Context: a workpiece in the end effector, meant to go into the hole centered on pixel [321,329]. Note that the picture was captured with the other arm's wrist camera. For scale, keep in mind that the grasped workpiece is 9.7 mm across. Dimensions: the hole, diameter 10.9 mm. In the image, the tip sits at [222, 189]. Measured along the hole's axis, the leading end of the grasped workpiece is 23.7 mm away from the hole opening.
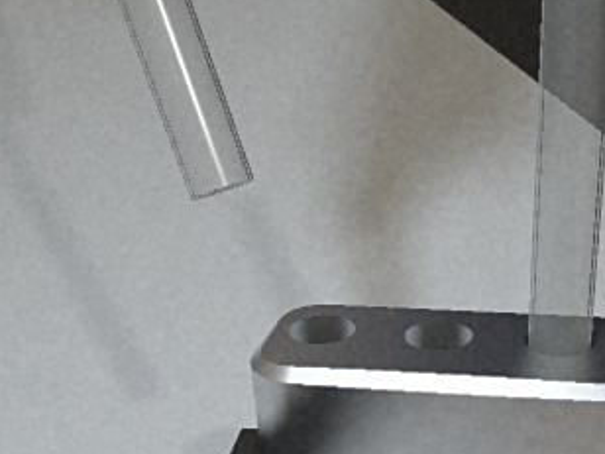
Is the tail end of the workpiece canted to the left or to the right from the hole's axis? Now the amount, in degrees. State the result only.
14° left

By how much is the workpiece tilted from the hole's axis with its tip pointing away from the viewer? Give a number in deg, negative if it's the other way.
-20
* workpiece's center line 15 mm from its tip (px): [185, 86]
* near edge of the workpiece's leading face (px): [218, 188]
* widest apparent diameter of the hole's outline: 67 px
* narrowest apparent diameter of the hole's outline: 28 px
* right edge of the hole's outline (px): [355, 326]
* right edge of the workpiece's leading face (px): [254, 179]
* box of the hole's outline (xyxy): [288, 315, 355, 343]
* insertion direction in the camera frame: [0.02, 0.85, 0.53]
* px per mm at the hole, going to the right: 6.2
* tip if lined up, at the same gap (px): [310, 183]
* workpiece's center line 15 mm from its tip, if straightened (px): [209, 82]
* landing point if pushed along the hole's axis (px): [241, 337]
